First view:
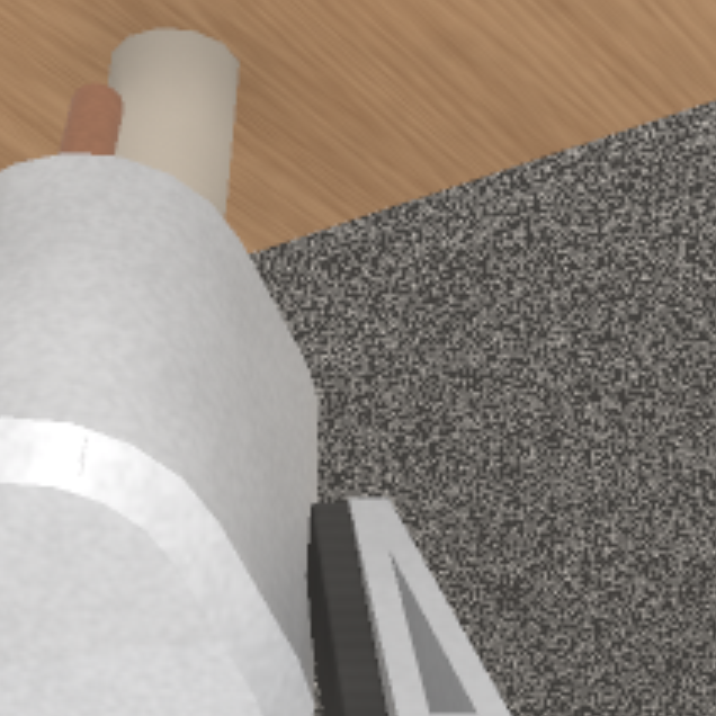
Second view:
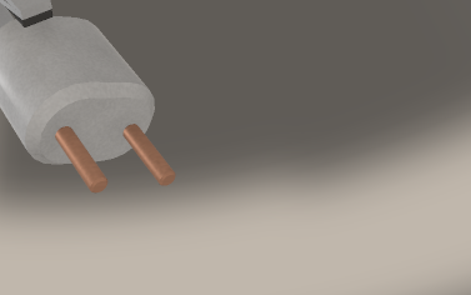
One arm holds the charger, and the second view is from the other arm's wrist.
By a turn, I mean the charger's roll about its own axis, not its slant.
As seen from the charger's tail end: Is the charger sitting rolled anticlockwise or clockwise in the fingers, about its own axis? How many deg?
27° anticlockwise

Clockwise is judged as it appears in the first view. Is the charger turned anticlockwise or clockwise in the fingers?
Anticlockwise

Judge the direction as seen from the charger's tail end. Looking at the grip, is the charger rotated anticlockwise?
Yes

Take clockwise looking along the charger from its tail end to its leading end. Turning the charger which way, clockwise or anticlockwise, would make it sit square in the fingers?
Clockwise
